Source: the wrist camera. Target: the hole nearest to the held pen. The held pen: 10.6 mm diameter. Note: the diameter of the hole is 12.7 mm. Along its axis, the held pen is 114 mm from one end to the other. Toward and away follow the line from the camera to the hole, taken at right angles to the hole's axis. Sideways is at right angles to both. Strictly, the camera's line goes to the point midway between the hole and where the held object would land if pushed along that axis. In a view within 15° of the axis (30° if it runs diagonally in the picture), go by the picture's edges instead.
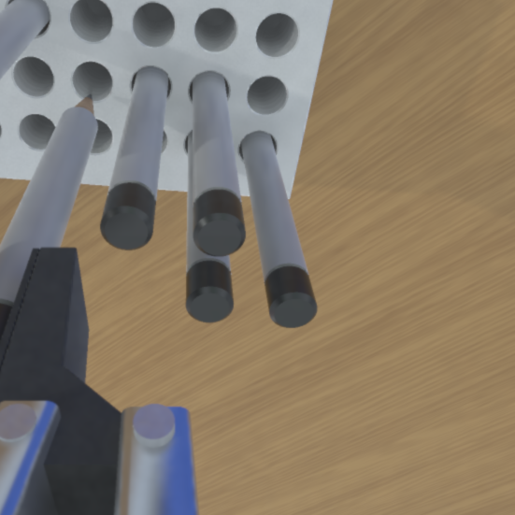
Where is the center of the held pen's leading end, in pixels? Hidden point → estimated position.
(90, 95)

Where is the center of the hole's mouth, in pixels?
(92, 82)

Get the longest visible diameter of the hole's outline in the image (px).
42

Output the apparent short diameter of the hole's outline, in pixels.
38

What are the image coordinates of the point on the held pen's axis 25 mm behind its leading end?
(77, 128)

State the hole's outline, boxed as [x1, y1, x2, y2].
[72, 61, 112, 101]

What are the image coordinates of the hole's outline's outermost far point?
(85, 99)

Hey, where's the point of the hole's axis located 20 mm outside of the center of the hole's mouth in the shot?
(82, 105)

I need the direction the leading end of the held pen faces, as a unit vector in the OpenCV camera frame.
[0.01, -0.59, 0.81]

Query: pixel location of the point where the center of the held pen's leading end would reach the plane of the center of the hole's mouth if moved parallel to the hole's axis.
(92, 89)

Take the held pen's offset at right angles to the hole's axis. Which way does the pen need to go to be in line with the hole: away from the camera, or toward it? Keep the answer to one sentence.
It needs to go toward the camera.

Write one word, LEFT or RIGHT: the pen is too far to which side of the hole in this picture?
RIGHT

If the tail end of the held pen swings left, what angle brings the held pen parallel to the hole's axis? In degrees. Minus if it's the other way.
0

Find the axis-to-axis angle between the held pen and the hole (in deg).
0
